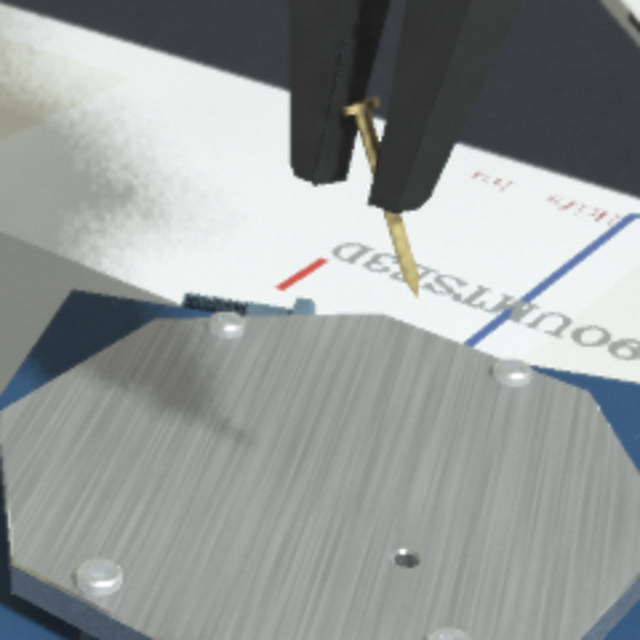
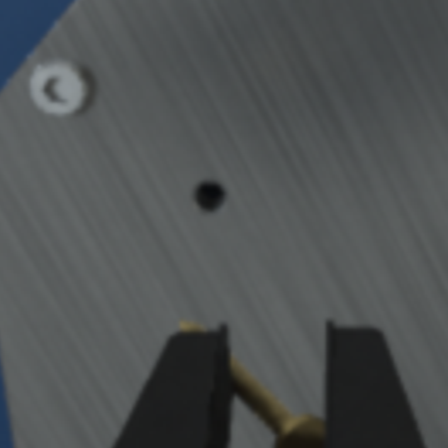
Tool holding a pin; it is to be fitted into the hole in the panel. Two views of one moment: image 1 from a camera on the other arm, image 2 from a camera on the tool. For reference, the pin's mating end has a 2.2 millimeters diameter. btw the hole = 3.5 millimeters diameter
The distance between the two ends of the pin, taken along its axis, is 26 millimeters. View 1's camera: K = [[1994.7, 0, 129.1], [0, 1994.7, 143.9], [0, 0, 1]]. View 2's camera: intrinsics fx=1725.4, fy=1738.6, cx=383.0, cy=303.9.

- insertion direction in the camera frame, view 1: [-0.03, 0.91, 0.41]
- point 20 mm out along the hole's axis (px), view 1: (419, 434)
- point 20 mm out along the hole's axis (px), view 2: (194, 262)
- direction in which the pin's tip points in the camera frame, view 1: [0.29, 0.95, 0.07]

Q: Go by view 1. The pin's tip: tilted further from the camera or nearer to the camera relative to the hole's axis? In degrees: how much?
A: nearer, 16 deg

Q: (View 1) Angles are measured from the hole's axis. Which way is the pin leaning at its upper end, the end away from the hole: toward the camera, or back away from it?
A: Back away from it
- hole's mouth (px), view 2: (210, 198)
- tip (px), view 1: (417, 297)
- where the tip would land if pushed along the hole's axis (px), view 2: (216, 175)
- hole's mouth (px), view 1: (406, 558)
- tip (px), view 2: (180, 321)
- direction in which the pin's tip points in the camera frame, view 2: [-0.47, -0.36, 0.81]
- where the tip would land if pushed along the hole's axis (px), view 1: (390, 563)

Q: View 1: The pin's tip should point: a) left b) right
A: a

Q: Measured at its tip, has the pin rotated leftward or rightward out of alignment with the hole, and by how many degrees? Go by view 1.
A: Rightward, 22°

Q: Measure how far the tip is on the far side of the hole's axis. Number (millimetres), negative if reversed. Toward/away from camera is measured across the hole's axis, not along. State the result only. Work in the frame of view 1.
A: -1.8
